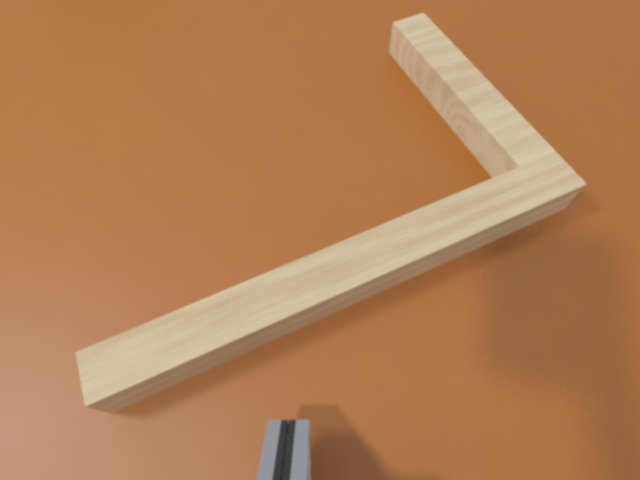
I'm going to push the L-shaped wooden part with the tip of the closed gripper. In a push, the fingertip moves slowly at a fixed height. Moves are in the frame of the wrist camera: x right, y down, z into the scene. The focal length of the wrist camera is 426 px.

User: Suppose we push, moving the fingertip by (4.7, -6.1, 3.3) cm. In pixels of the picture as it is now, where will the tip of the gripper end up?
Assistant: (438, 221)

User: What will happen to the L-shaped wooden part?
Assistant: It slides along with almost no turn.
